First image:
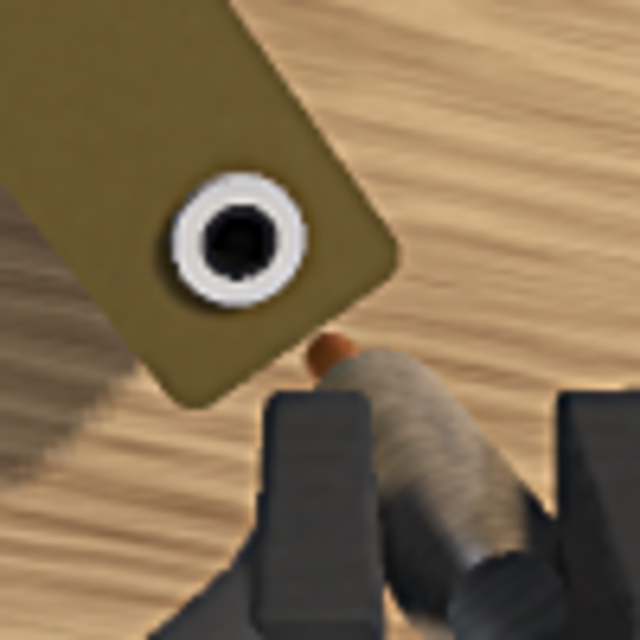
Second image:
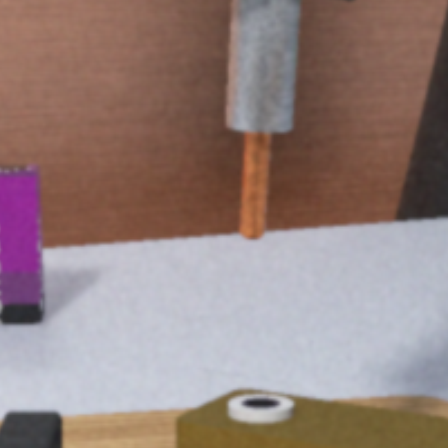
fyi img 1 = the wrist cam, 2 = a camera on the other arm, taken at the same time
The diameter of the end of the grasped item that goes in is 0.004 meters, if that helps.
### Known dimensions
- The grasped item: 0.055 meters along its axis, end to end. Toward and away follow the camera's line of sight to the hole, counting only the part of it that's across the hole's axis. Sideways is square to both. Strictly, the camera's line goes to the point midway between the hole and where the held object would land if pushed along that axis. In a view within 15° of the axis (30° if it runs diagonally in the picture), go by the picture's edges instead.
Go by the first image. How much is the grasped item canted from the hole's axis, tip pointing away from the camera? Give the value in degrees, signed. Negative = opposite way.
5

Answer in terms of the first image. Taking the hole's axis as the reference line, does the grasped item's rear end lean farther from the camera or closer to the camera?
closer

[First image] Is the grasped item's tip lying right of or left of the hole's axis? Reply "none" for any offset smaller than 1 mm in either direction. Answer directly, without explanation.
right
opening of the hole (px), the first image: x=239, y=242
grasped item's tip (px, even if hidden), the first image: x=329, y=355
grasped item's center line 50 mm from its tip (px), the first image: x=487, y=579
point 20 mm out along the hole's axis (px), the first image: x=284, y=323
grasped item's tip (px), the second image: x=251, y=237
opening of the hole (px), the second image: x=260, y=403
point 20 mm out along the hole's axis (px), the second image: x=260, y=286
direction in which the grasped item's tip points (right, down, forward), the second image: [-0.05, 0.94, 0.35]
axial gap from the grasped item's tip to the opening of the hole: 28.2 mm
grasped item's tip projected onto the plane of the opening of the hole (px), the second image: x=252, y=405
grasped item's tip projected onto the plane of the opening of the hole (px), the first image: x=260, y=237
